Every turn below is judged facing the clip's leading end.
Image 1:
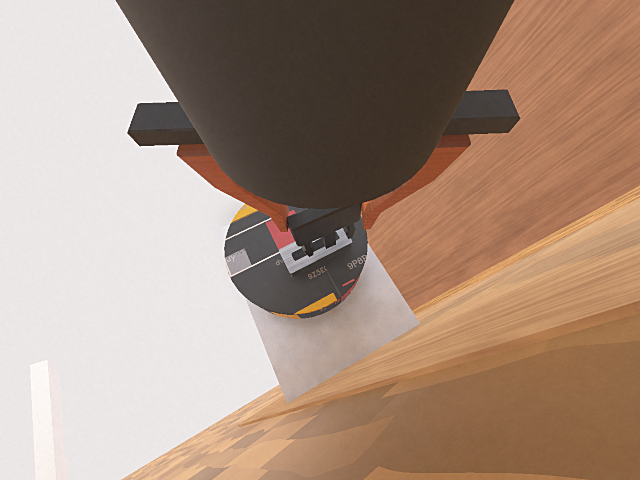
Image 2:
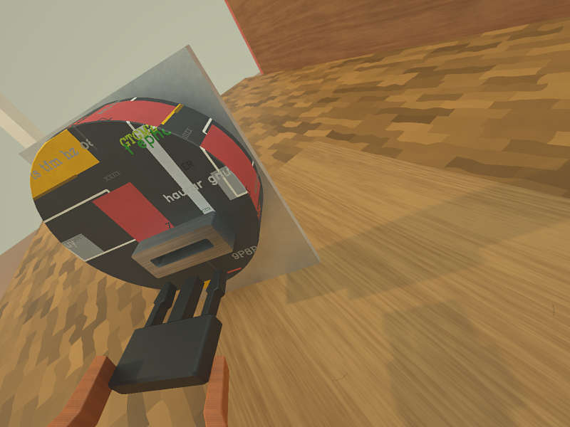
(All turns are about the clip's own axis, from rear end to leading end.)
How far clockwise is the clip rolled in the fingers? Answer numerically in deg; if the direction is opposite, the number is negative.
23

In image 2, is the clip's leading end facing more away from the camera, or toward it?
Away

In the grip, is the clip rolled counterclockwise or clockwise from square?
Clockwise
